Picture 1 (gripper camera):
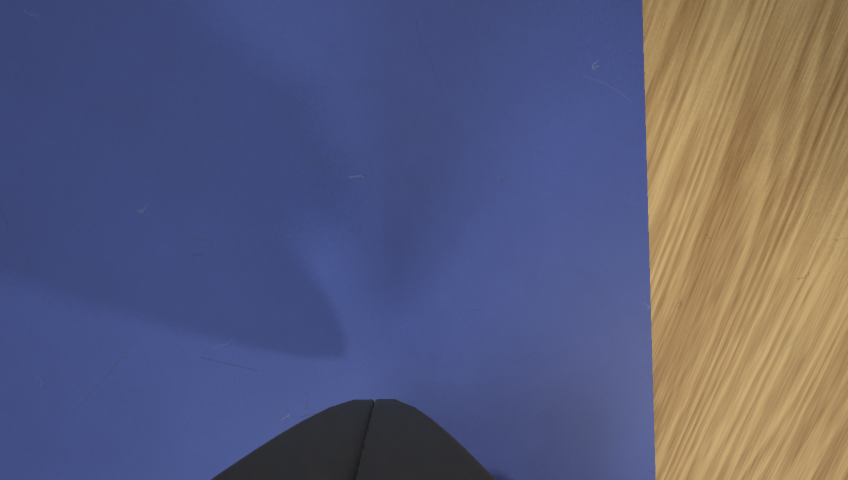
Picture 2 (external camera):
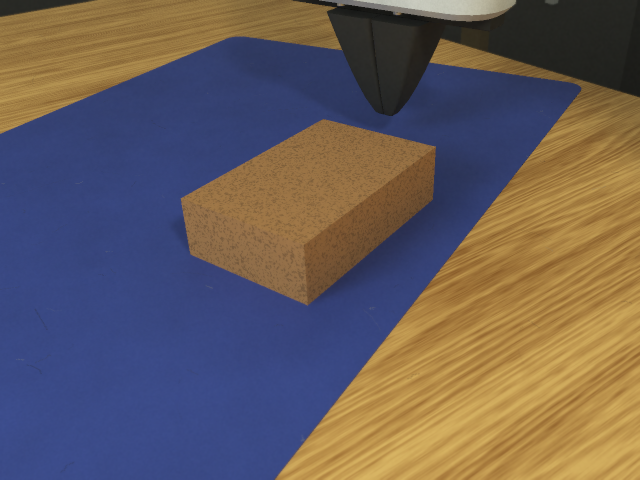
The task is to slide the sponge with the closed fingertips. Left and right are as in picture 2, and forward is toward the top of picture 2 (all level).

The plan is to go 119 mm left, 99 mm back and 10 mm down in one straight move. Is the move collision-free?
No
